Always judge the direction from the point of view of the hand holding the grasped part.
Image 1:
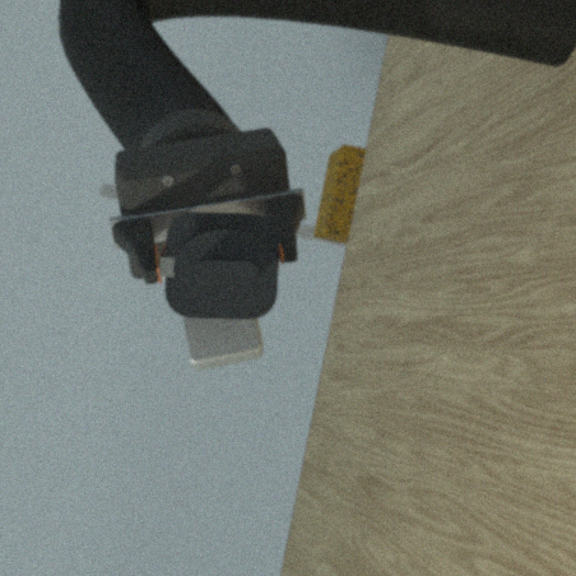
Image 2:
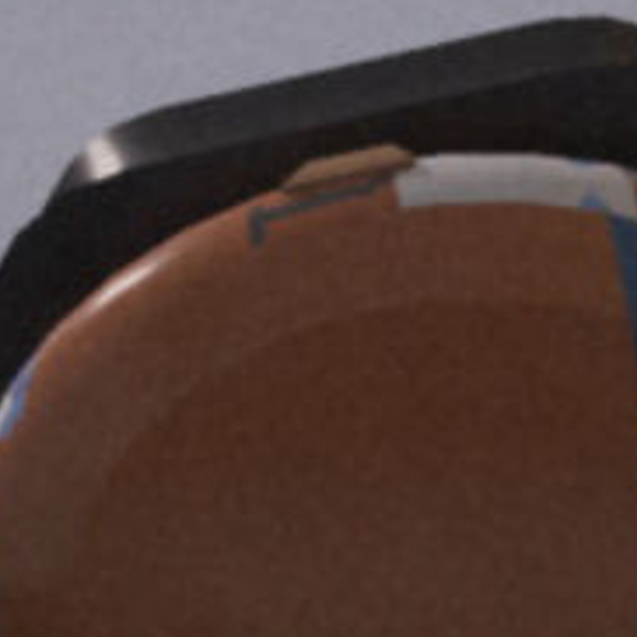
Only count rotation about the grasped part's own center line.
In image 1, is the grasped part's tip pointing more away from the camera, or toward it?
Toward
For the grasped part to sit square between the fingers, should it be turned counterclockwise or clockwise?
Clockwise
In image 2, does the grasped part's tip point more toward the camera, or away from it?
Away
